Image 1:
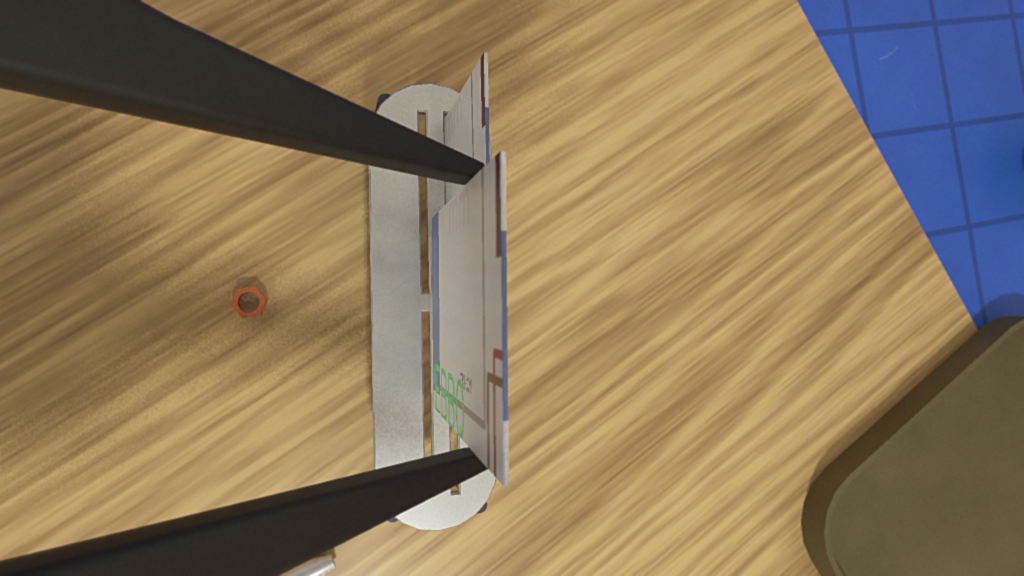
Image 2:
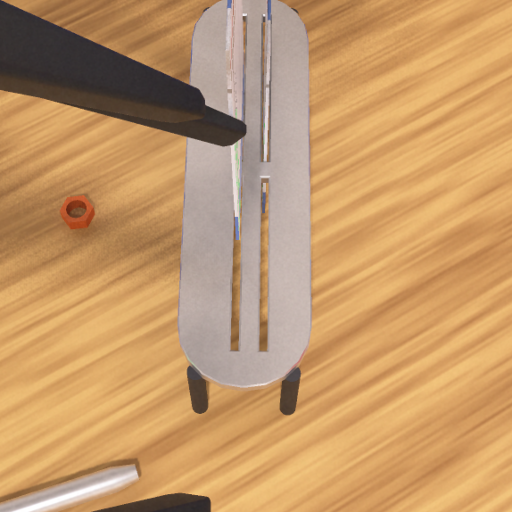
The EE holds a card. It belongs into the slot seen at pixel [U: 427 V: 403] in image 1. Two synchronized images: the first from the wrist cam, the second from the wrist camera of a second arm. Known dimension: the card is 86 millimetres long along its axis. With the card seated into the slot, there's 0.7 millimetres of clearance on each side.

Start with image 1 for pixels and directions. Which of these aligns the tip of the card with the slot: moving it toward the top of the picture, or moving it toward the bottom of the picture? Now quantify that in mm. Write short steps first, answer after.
Tip at (434, 312), slot at (427, 403)
Gap along the axis ≈ 11.6 mm
Pushed straight in, it lands at (428, 312)
Its miss has a component of 91.2 px toward the top of the picture
Scale that way ≈ 3.32 px/mm
Offset = 91.2 / 3.32 = 27.5 mm
Answer: down, 27.5 mm
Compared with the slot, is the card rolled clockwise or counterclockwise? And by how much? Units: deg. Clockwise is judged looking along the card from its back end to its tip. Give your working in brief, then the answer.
Across its tip, its midline runs from (433, 222) to (434, 401)
Matched to the slot, that would run from (432, 222) to (435, 401)
So it's rolled about 1° clockwise
Answer: clockwise, 1°
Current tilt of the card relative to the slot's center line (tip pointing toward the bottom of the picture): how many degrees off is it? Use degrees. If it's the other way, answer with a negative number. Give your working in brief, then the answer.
Tip at (434, 312)
50 mm back along its center line: (465, 314)
If it were straight, that would be at (468, 311)
The difference has a component of 2.6 px toward the bottom of the picture
At about 4.68 px/mm, that's 2.6 / 4.68 = 0.6 mm
Its back end leans asin(0.6 / 50) = 1° that way, so its tip points toward the top of the picture
Answer: -1
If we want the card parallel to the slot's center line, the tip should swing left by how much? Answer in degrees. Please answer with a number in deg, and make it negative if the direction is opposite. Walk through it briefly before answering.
Tip at (434, 312)
50 mm back along its center line: (465, 314)
If it were straight, that would be at (468, 311)
The difference has a component of 3.8 px left
At about 4.6 px/mm, that's 3.8 / 4.6 = 0.8 mm
Its back end leans asin(0.8 / 50) = 1° that way, so its tip points right
Answer: 1
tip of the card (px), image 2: (240, 156)
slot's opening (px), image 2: (236, 259)
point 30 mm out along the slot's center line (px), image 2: (235, 209)
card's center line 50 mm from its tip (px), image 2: (236, 50)
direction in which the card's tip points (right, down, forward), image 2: [0.02, 0.42, 0.91]
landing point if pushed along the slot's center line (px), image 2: (240, 177)
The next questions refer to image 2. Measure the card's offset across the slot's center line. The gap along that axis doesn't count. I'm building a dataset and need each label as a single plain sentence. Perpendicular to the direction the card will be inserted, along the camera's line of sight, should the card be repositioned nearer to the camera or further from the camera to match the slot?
It should be repositioned nearer to the camera.
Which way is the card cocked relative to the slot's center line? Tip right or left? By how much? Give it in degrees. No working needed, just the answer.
right, 1°
